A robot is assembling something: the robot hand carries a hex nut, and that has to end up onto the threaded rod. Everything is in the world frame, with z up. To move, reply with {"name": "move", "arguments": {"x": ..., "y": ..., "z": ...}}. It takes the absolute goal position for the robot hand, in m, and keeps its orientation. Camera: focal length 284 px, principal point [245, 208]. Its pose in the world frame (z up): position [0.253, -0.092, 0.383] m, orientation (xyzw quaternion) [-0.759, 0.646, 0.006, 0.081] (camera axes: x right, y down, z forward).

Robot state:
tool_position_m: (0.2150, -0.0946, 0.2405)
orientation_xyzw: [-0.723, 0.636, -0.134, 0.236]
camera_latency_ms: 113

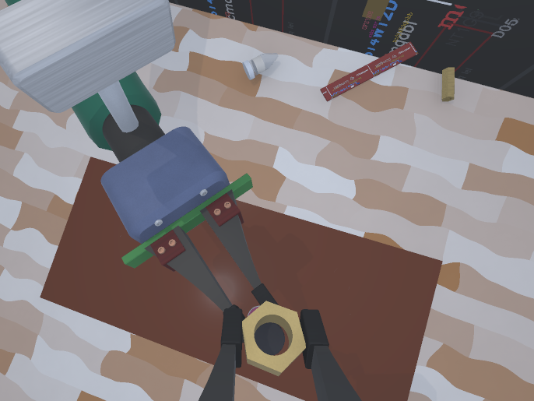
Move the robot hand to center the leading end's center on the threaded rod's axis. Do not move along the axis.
{"name": "move", "arguments": {"x": 0.2150, "y": -0.0944, "z": 0.2405}}
